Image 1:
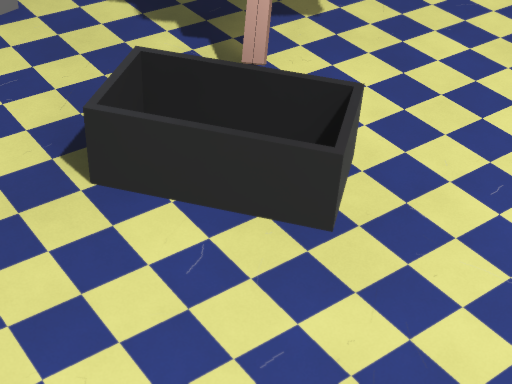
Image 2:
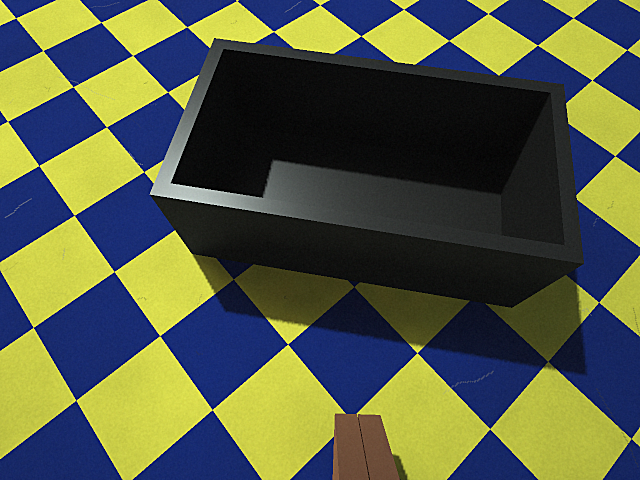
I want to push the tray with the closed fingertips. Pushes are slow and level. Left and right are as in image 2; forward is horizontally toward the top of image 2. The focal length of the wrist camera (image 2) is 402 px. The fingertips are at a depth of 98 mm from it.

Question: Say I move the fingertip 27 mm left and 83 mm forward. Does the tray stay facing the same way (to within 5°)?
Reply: No.

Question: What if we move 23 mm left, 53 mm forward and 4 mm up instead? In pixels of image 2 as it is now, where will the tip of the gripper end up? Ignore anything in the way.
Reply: (272, 251)
